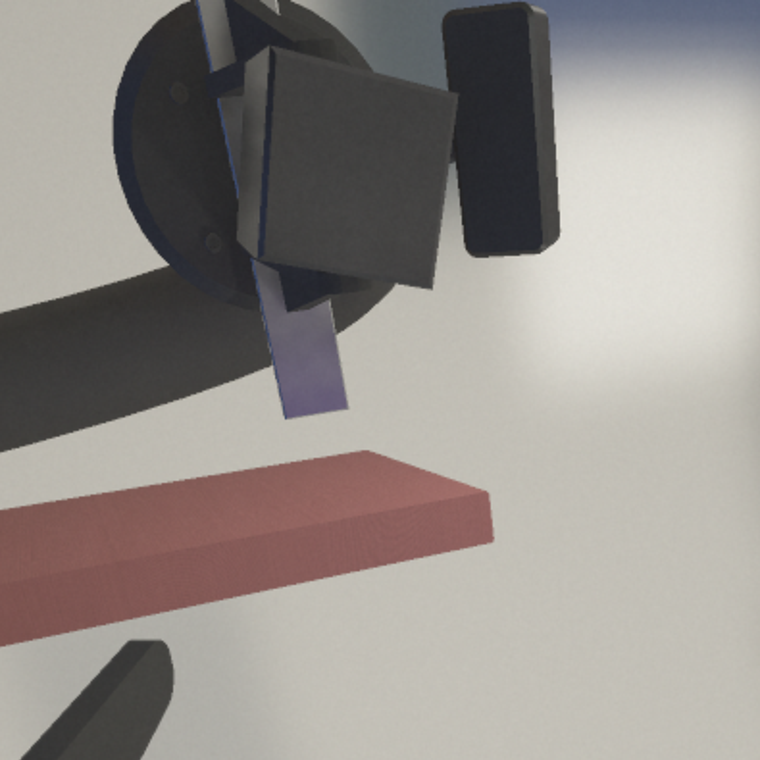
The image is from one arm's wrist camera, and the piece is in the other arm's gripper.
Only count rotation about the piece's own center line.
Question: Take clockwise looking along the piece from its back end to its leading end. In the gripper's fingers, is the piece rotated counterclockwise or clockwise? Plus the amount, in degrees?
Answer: Counterclockwise, 16°
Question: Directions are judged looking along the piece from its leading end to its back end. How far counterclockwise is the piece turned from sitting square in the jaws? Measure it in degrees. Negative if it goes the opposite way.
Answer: -16
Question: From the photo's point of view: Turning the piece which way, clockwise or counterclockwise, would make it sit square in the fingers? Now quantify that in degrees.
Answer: Counterclockwise, 16°
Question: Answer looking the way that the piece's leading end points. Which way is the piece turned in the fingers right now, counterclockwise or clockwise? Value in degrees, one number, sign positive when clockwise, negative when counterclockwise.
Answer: -16
